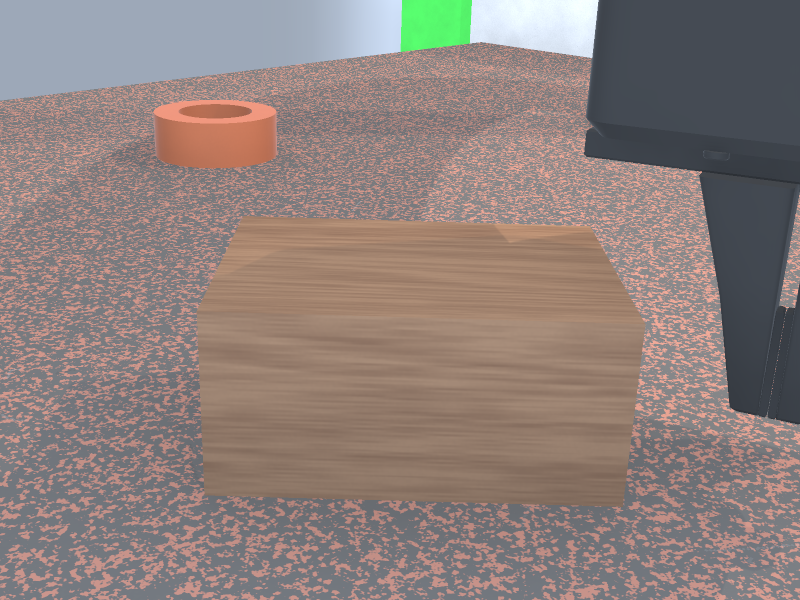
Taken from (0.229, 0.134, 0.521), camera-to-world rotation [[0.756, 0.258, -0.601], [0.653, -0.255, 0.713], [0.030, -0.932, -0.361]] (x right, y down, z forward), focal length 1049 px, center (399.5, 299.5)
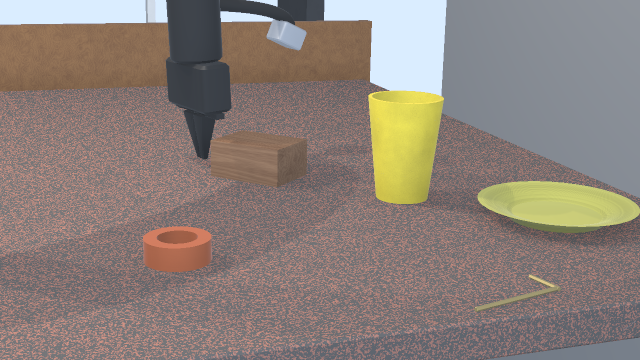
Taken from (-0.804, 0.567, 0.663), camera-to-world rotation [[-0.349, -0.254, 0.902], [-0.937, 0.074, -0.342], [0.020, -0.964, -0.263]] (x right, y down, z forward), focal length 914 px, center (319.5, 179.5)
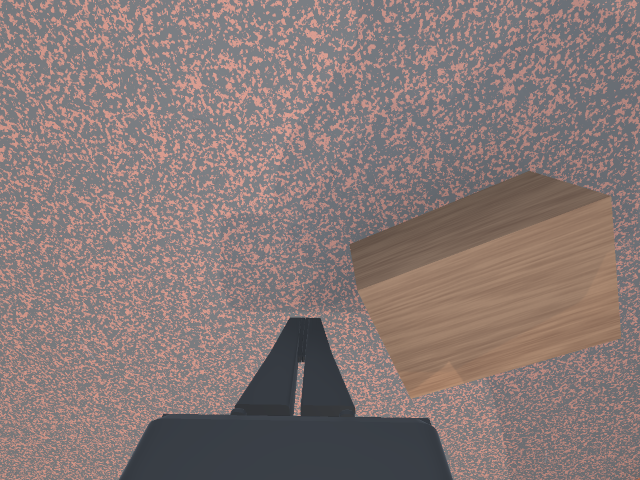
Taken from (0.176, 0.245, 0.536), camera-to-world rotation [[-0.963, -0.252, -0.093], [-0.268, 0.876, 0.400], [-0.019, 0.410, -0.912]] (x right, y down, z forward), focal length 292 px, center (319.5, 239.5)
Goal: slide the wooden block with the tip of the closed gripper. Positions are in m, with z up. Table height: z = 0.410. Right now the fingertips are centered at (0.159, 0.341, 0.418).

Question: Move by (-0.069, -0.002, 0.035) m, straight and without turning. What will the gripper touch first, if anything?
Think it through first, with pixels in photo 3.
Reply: Path of the gripper's tip: (305, 320) to (462, 408)
Height above the table: 0.008 m to 0.042 m
After 0.036 m, a finger hits the wooden block at (401, 379).
Answer: The wooden block
